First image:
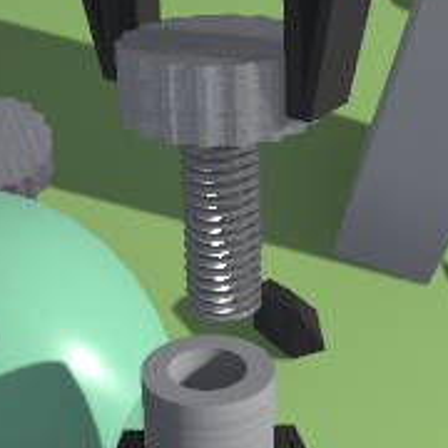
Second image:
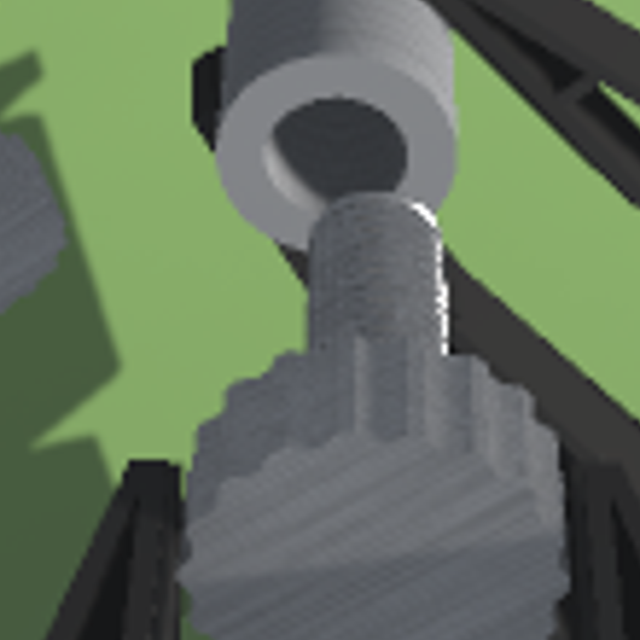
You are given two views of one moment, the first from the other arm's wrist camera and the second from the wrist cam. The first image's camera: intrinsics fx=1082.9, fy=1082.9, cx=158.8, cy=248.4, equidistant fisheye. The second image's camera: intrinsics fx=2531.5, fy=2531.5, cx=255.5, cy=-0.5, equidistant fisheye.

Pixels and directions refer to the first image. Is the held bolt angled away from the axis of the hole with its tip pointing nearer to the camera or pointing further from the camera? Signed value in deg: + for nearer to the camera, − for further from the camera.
0.0
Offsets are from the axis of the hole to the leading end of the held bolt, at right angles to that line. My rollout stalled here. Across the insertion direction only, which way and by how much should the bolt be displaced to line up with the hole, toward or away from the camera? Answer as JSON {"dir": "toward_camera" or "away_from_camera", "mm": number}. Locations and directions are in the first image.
{"dir": "away_from_camera", "mm": 2}
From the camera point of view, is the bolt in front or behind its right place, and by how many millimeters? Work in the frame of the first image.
In front, 2 mm
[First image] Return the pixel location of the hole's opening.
[207, 368]
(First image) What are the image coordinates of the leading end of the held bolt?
[224, 304]
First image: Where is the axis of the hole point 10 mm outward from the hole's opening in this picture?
[205, 304]
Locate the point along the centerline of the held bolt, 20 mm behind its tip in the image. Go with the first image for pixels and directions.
[220, 160]
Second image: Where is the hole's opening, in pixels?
[336, 157]
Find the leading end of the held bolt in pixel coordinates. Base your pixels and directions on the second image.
[376, 242]
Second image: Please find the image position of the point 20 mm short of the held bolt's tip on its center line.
[375, 420]
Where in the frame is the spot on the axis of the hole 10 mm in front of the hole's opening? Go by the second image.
[334, 234]
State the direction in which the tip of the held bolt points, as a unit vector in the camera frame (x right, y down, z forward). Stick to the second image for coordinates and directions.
[0.04, -0.51, 0.86]
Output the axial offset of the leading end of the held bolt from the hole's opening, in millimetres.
11
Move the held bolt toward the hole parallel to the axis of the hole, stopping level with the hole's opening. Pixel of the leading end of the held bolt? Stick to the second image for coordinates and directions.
[376, 157]
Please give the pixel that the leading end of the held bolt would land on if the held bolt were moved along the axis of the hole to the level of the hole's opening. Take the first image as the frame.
[225, 375]
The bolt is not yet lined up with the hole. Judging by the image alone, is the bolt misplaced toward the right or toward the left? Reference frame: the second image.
Toward the right
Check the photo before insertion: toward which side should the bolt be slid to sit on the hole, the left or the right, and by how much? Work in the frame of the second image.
The left, 3 mm
